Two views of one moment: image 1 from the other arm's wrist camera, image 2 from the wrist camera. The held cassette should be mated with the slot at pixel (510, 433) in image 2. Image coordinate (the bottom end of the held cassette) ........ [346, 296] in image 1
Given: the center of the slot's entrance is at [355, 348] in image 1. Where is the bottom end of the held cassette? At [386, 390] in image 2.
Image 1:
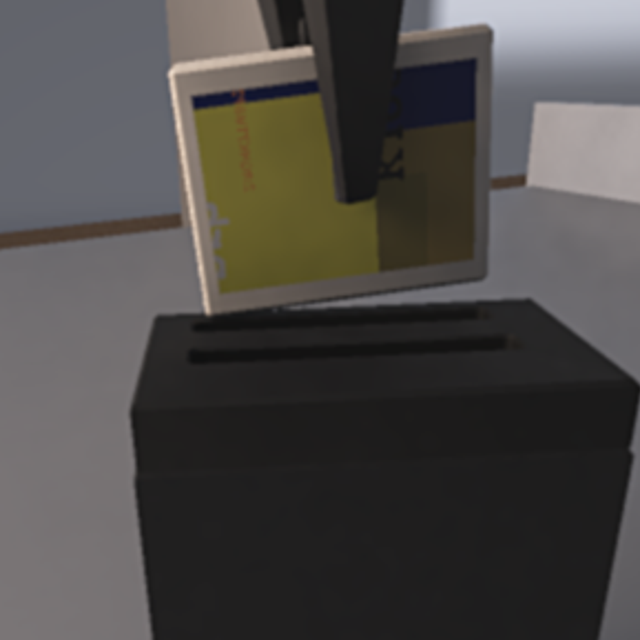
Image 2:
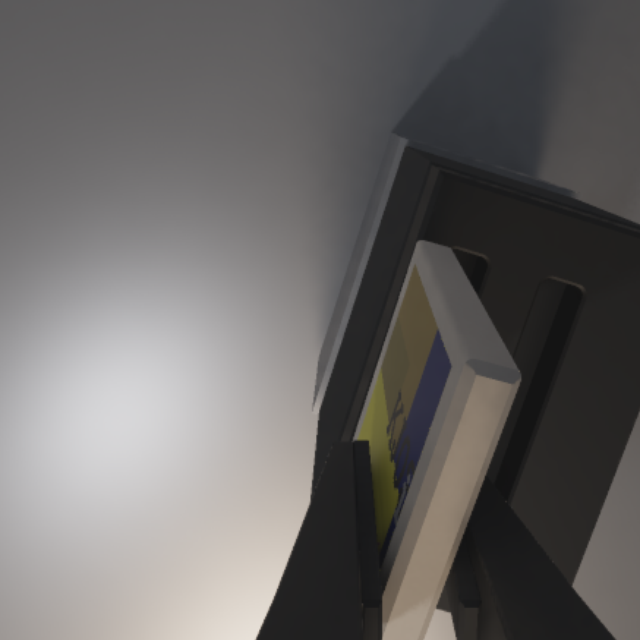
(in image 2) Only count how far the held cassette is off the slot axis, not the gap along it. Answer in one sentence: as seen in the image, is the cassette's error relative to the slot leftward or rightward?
Its error is leftward.
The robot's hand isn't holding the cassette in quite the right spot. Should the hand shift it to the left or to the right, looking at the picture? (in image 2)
It should shift it to the right.
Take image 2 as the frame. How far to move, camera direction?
16 mm away from the camera.
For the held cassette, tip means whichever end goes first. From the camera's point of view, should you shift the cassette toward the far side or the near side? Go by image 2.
The far side
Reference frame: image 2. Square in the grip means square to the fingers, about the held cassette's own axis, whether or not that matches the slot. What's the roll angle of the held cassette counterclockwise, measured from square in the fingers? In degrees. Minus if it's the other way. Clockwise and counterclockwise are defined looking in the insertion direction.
-16.0
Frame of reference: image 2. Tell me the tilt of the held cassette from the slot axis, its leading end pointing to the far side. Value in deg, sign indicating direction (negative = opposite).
-5.6
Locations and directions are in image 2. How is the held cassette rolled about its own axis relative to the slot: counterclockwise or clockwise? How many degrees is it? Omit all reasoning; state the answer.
Counterclockwise, 1.3 degrees
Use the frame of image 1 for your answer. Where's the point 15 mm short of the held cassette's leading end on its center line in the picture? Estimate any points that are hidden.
[341, 222]
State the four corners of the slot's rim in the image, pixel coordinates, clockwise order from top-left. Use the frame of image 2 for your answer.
[544, 276], [586, 289], [479, 580], [439, 568]
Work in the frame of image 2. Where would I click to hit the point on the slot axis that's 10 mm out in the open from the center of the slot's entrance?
[524, 461]
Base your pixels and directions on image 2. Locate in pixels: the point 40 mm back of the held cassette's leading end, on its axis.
[409, 556]
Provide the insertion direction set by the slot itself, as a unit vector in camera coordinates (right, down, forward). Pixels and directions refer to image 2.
[0.02, -0.12, 0.99]
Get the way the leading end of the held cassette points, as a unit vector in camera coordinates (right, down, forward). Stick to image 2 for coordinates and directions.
[0.00, -0.21, 0.98]
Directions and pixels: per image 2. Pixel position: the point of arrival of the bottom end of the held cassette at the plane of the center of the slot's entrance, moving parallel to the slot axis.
[385, 384]
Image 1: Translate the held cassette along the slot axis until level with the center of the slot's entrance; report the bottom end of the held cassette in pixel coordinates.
[345, 308]
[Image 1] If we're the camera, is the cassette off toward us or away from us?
away from us
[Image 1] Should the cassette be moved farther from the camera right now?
No
